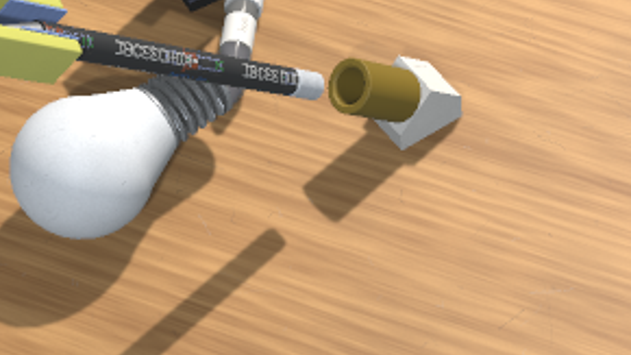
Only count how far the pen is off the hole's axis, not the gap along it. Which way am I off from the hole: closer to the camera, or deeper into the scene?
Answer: Deeper into the scene.
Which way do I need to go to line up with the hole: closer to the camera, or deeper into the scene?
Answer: Closer to the camera.
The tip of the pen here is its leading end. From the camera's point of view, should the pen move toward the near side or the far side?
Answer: Toward the near side.
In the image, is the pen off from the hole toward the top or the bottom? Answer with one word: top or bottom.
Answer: bottom
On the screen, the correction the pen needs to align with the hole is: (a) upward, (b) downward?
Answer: (a) upward
